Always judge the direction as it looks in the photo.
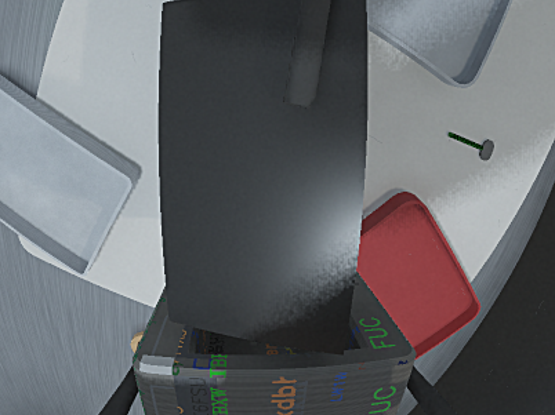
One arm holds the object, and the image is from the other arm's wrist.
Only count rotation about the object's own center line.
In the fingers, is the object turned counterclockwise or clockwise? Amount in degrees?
clockwise, 20°
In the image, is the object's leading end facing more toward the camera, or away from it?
away
